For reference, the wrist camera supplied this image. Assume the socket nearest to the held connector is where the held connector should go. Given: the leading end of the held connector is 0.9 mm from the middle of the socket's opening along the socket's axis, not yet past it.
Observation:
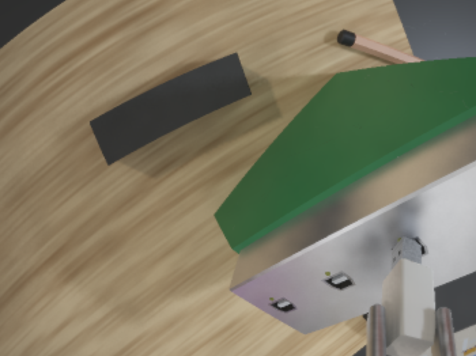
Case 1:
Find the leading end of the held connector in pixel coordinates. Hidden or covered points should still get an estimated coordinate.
(407, 246)
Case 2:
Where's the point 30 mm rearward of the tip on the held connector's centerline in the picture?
(407, 325)
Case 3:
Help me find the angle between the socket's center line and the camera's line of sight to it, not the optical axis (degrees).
50 deg
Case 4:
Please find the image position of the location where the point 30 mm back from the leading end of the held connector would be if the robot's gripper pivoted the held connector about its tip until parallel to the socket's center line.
(410, 328)
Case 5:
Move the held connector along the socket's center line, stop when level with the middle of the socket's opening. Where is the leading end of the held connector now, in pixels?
(407, 244)
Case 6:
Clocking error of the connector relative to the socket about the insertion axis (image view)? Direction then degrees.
CCW 29 deg
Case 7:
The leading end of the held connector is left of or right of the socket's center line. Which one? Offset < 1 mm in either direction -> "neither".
Left
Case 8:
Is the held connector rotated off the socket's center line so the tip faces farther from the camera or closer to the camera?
Farther
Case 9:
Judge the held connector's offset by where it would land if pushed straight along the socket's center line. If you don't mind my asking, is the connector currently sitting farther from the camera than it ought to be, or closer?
closer
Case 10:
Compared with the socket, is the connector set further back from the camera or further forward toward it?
Further forward
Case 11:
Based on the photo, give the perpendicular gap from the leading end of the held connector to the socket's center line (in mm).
3.5 mm
